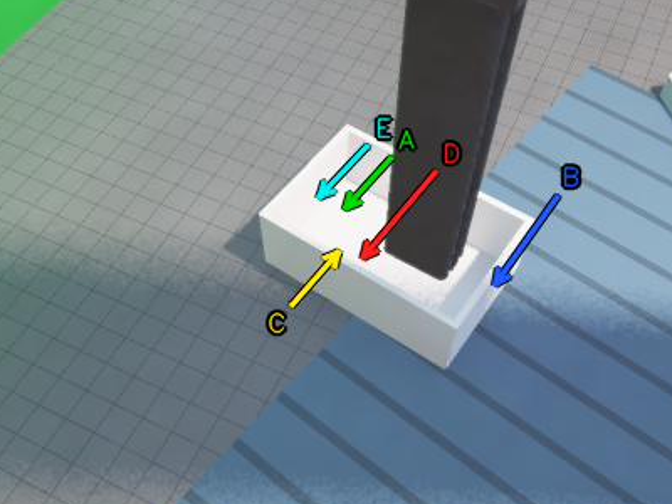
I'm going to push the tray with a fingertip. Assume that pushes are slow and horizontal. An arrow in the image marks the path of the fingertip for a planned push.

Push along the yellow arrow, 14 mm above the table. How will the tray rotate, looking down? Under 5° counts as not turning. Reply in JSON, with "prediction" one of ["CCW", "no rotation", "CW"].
{"prediction": "CW"}
